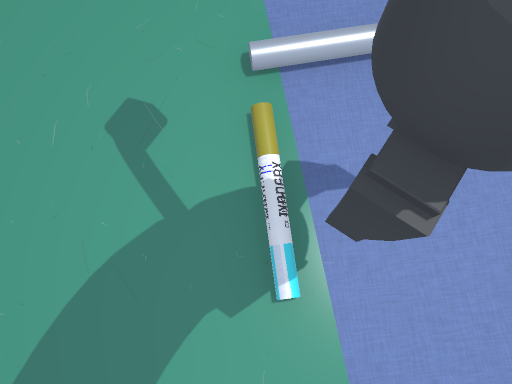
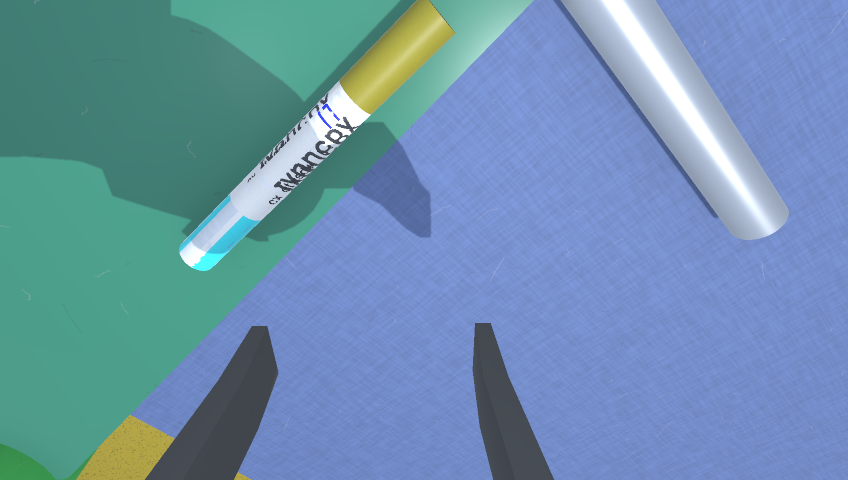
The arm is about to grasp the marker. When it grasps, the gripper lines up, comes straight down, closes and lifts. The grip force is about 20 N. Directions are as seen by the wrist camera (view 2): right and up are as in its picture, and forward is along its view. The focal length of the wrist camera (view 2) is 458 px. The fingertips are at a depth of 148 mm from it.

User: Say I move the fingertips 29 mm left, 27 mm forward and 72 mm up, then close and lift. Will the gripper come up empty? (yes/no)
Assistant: no

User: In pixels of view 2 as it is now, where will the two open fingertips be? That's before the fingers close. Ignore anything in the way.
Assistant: (221, 146) and (390, 143)

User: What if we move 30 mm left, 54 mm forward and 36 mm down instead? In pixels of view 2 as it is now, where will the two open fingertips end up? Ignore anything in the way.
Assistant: (244, 401) and (391, 399)

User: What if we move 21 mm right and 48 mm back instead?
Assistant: (296, 402) and (591, 398)

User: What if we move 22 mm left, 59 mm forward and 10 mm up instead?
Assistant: (268, 296) and (411, 294)

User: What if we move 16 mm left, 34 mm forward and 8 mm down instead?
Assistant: (262, 348) and (424, 346)
